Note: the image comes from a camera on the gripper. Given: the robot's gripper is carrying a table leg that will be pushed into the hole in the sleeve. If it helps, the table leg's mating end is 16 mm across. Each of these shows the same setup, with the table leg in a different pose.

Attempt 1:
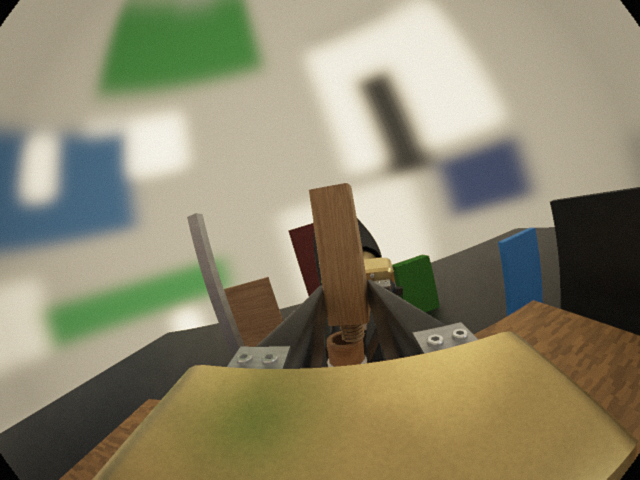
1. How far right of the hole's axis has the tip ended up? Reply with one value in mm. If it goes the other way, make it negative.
+6
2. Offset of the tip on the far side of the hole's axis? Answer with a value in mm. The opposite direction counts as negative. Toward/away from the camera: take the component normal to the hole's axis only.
0
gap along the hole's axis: 0 mm

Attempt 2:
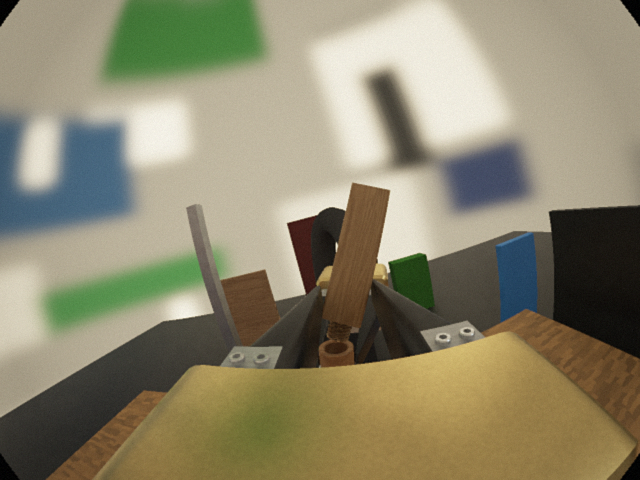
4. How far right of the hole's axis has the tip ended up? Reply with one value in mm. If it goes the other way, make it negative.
+2
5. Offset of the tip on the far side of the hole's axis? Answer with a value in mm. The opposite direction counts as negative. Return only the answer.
-5
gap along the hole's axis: 11 mm

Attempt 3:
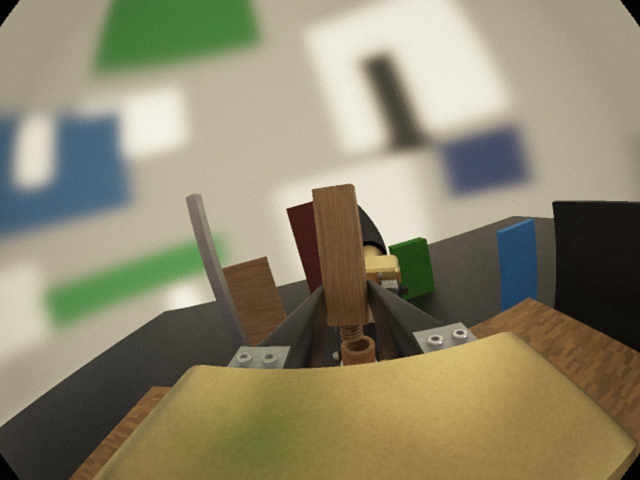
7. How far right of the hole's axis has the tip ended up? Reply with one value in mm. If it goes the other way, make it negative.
-4
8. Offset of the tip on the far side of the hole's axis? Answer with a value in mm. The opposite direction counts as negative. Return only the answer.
-7
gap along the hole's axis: 12 mm

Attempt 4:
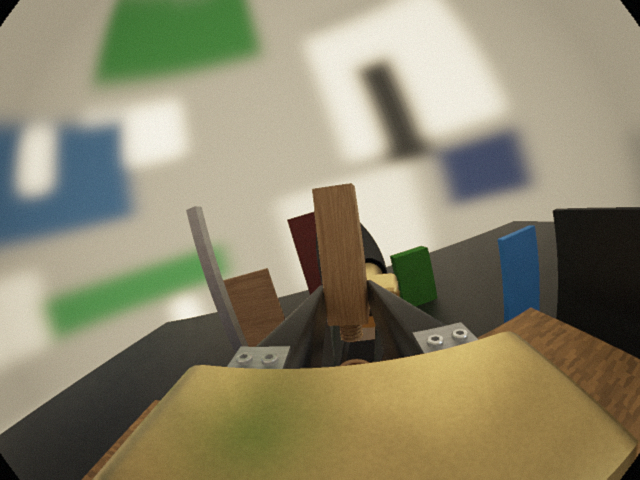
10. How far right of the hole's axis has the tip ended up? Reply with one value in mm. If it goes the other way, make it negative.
0
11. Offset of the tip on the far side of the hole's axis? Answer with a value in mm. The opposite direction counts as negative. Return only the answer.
0
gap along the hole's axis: 29 mm
